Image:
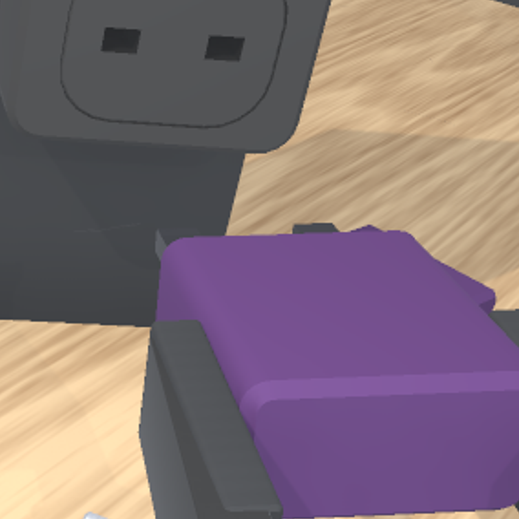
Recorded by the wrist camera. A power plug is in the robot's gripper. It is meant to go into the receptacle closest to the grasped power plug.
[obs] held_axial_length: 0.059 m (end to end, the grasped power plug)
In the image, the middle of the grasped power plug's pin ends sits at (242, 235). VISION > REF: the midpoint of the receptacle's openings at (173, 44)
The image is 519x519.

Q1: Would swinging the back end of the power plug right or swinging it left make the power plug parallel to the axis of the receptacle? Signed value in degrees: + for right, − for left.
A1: 0

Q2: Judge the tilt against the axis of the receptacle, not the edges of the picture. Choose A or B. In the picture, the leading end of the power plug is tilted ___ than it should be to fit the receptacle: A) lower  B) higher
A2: A

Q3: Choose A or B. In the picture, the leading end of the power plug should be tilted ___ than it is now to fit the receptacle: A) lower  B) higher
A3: B

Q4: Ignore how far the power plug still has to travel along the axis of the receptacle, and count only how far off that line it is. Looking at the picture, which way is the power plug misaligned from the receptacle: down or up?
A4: Down

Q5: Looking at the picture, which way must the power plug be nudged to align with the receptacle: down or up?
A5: Up

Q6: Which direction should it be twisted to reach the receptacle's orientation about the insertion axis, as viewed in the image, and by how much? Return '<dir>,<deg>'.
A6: clockwise,6

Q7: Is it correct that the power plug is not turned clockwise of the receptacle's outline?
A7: Yes

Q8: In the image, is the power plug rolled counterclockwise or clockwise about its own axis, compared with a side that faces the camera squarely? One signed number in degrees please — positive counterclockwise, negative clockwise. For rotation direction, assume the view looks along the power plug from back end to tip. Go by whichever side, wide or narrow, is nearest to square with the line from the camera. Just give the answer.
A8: -36

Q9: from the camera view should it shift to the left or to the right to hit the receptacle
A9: to the right
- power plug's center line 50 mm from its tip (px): (362, 411)
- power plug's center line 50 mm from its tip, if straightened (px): (357, 429)
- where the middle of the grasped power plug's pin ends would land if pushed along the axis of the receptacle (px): (143, 68)
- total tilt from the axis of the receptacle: 3 deg
